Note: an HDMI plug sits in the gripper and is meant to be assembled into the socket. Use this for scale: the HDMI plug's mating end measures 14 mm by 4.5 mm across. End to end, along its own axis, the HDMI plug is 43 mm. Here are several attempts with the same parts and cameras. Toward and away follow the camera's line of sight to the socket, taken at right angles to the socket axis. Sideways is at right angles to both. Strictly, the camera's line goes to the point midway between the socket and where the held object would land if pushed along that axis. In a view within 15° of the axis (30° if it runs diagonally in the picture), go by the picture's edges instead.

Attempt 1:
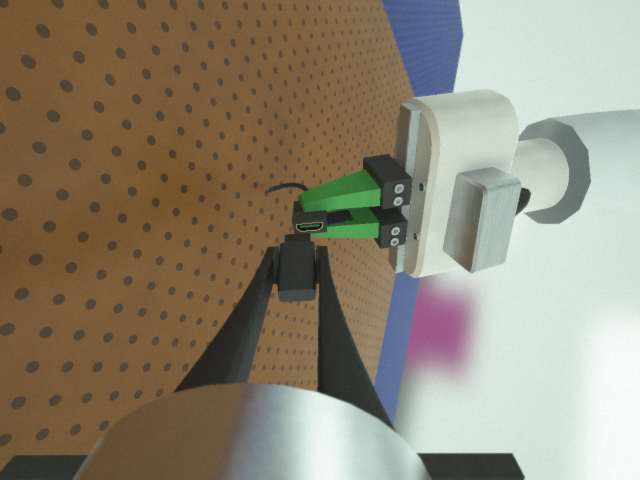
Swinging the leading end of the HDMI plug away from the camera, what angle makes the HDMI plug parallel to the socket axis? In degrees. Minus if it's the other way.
+2

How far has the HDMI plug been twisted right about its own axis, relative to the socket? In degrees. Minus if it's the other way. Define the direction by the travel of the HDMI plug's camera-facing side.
+4
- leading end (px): (297, 236)

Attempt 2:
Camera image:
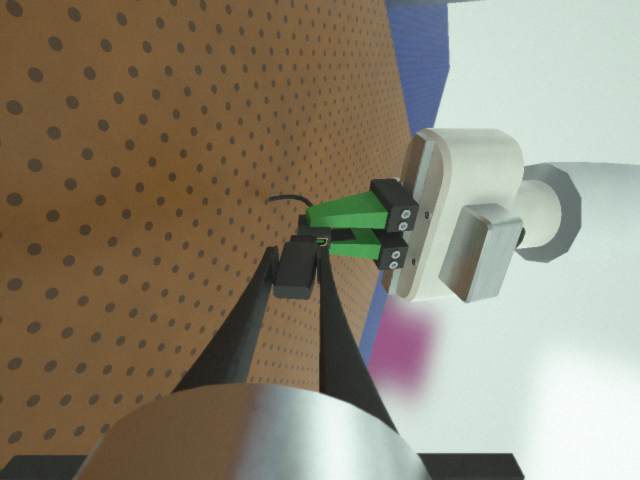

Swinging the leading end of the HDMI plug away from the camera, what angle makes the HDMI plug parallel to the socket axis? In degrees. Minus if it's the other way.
0

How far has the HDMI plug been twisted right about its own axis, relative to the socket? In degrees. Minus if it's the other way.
-2
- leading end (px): (304, 238)

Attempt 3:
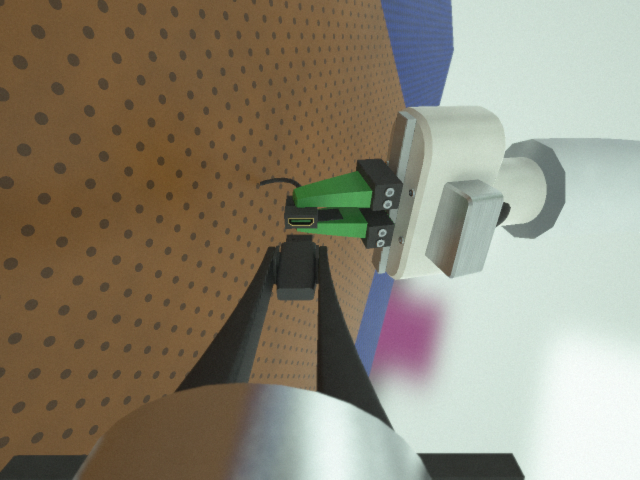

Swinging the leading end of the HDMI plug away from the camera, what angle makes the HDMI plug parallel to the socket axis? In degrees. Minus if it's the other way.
0

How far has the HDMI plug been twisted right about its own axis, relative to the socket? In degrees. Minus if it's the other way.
0
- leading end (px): (299, 237)

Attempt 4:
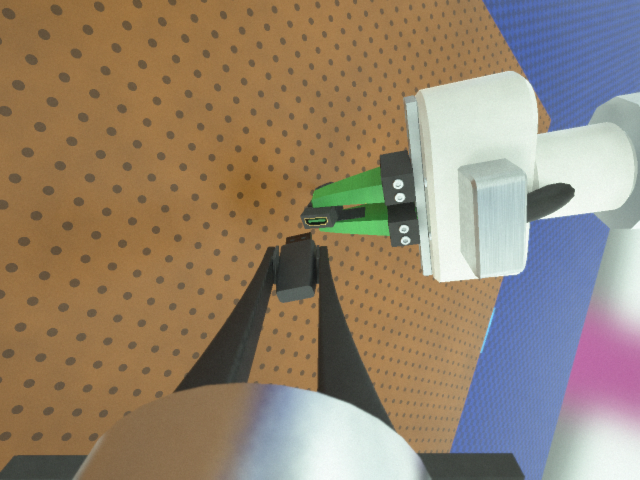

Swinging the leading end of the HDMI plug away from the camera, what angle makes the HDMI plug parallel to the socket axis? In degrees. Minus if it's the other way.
-10

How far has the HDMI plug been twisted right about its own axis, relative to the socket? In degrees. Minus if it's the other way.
+2
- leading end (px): (299, 237)

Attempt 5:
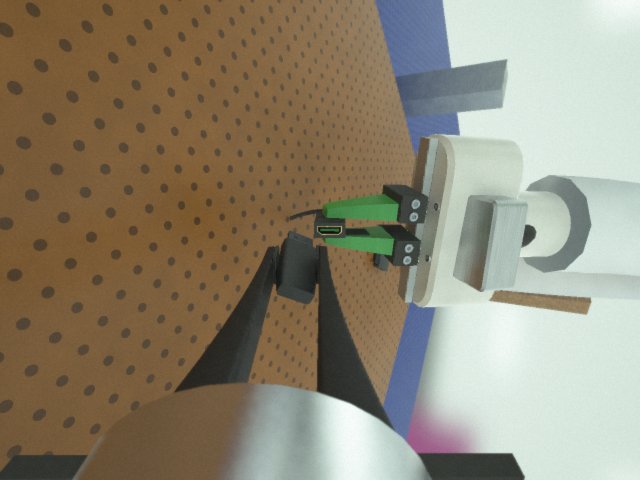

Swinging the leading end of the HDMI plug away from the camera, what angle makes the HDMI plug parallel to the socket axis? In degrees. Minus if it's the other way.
+16

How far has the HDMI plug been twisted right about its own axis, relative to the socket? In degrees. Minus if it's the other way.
+27
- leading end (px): (299, 237)

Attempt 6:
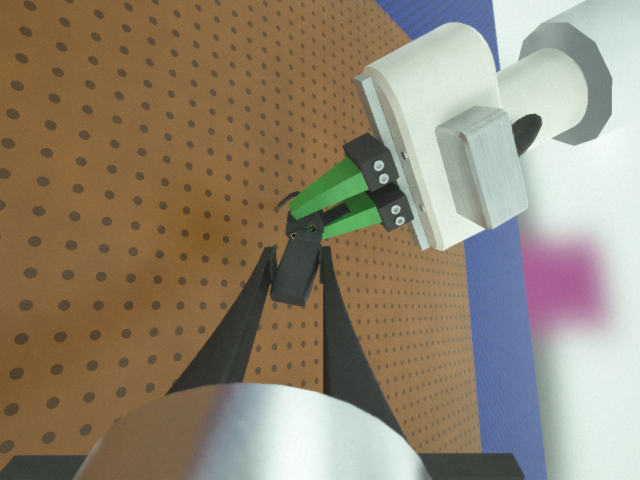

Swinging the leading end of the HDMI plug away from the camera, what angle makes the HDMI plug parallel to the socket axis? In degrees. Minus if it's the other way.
+11

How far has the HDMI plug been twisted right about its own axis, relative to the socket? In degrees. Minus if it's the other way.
+27
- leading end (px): (310, 233)

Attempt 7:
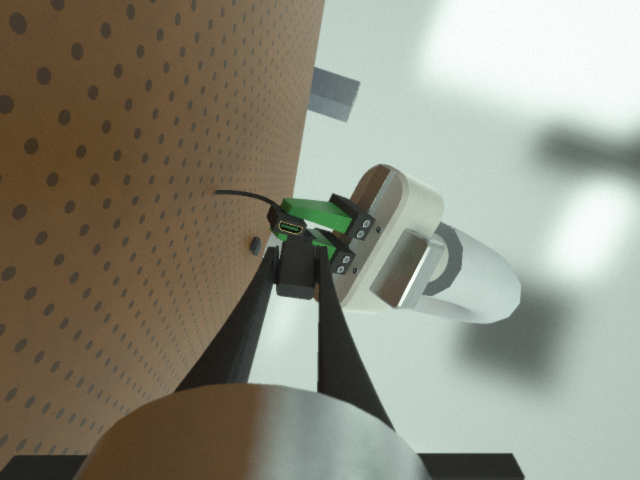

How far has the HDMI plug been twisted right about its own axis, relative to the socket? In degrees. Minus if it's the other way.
-15
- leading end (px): (299, 239)

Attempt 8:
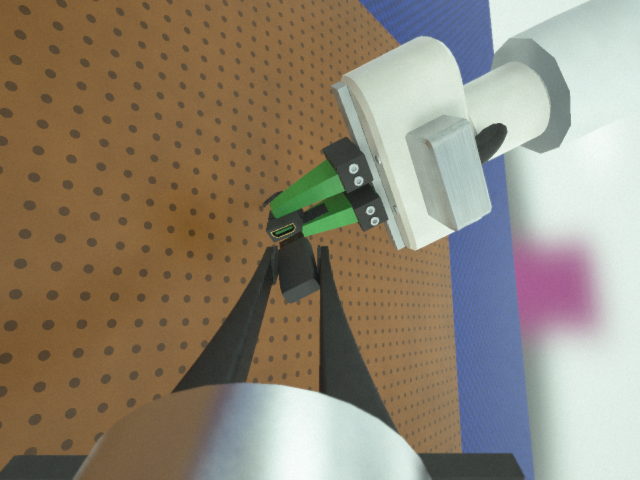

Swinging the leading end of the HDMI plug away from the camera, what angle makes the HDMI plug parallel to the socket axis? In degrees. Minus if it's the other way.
-5

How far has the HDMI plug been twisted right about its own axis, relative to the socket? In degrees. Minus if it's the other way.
0
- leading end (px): (292, 239)
